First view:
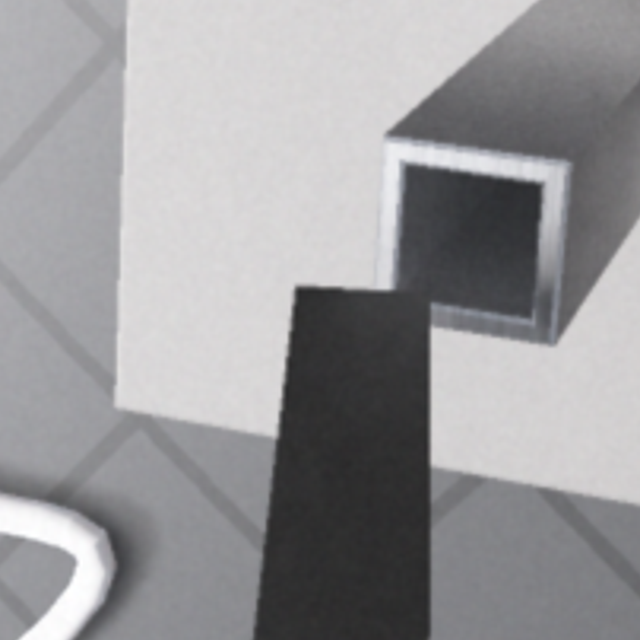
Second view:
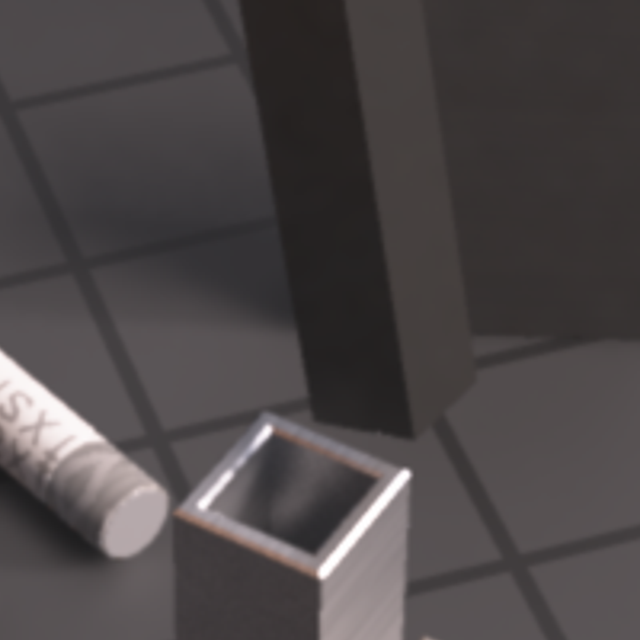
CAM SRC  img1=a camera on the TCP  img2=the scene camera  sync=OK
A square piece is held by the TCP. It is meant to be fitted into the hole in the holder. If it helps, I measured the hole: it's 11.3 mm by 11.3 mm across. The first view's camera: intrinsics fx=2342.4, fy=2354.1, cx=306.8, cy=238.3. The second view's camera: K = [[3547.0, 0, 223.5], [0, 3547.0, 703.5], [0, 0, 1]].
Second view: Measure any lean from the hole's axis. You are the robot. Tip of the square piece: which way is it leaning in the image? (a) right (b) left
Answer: a
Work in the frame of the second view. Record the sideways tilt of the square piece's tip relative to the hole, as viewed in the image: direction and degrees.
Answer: Right, 10.0°
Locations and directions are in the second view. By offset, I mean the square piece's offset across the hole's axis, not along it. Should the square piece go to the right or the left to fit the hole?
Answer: It should go to the left.
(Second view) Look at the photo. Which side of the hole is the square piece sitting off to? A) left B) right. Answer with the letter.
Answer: B
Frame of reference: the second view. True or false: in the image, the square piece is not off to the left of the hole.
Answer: True
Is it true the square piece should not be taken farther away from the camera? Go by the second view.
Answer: Yes
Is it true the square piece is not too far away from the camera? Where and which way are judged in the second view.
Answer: No
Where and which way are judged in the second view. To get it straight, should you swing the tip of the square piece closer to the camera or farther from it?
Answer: farther
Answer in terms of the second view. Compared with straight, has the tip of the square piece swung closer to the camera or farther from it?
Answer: closer
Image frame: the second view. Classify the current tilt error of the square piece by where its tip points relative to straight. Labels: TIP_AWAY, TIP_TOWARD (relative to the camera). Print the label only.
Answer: TIP_TOWARD
